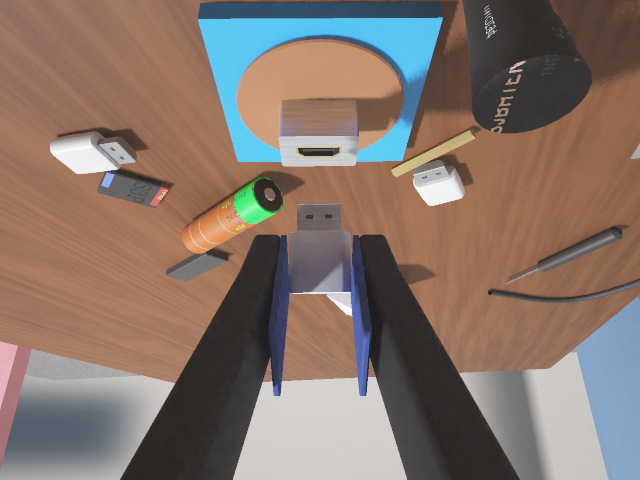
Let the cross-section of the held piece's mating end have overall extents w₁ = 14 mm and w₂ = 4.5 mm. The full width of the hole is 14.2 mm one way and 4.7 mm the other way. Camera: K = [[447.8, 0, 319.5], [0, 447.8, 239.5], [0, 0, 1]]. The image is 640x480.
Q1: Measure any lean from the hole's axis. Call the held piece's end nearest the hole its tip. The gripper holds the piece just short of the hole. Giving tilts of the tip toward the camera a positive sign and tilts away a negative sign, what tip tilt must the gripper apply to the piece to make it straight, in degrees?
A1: -16°
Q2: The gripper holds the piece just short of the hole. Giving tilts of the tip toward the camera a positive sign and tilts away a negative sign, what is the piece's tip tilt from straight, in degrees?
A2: +16°
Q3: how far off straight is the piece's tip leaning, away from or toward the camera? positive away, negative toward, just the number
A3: -16°
